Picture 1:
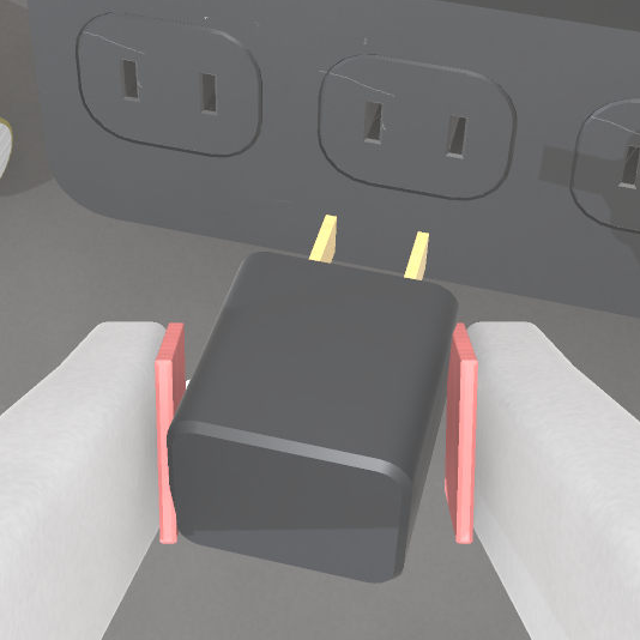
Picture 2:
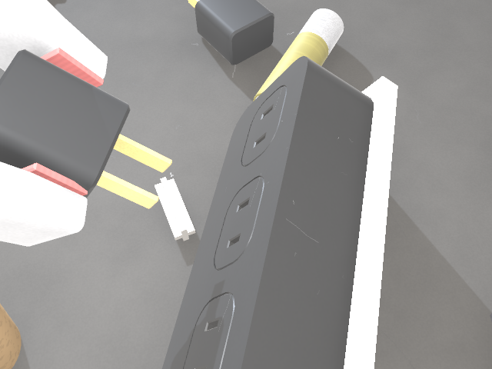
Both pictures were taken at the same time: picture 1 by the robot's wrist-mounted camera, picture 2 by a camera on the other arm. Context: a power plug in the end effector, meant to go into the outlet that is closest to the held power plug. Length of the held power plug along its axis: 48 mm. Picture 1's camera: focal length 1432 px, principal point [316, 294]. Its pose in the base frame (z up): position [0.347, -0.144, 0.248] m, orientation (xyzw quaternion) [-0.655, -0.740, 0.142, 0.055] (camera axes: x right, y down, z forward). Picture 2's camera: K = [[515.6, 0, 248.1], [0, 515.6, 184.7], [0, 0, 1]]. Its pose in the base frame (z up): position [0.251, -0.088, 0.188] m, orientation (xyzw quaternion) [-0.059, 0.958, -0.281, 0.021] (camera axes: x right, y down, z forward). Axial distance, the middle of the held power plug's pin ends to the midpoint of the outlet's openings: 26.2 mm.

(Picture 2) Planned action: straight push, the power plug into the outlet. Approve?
Yes. It's lined up and straight, so push it straight in.

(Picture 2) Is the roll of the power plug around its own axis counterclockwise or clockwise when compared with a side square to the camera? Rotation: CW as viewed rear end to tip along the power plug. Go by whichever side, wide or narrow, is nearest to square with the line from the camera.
counterclockwise
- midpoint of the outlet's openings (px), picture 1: [415, 129]
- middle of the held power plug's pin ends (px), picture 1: [376, 240]
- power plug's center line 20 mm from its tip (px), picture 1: [342, 339]
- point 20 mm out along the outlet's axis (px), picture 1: [386, 212]
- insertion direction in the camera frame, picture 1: [0.25, -0.66, 0.71]
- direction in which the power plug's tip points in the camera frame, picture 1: [0.24, -0.65, 0.72]
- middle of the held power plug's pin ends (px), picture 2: [161, 184]
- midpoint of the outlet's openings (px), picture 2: [238, 222]
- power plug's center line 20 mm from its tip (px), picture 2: [96, 153]
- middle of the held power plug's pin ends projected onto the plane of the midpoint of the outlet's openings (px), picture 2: [238, 221]
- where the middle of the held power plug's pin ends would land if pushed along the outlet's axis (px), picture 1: [414, 129]
